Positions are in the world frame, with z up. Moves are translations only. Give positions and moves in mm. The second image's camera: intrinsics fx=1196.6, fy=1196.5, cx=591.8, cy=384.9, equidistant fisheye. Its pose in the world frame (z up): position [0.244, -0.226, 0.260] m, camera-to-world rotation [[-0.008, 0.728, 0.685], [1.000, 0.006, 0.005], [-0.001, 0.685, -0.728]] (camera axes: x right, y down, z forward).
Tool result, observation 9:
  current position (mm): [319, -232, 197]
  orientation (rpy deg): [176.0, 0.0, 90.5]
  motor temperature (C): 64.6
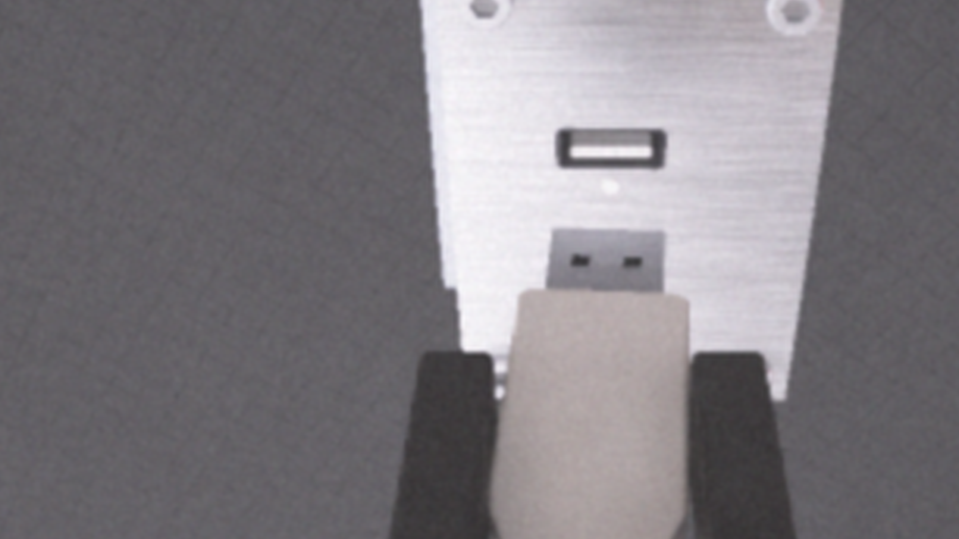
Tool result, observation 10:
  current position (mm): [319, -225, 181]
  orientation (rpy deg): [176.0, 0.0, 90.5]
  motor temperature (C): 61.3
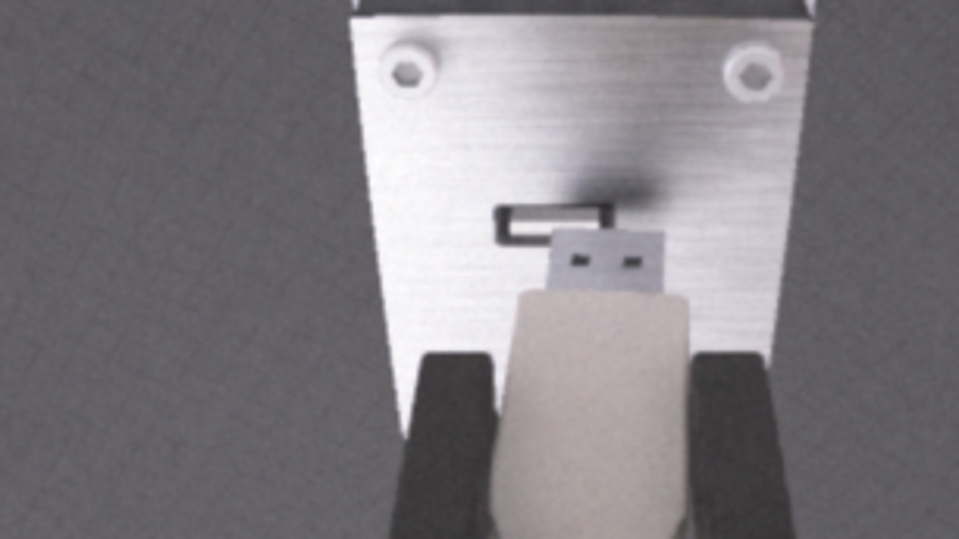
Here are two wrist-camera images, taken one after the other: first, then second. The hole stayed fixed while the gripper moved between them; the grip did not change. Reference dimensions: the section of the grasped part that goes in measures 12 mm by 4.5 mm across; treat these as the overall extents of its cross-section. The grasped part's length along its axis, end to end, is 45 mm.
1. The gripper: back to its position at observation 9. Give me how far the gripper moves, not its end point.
[0, -7, 16]

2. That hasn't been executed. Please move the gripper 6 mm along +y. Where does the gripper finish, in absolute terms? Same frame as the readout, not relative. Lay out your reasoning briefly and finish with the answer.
Now at [319, -225, 181]
Move by [0, 6, 0]
x: 319 + 0 = 319
y: -225 + 6 = -219
z: 181 + 0 = 181
Final answer: [319, -219, 181]
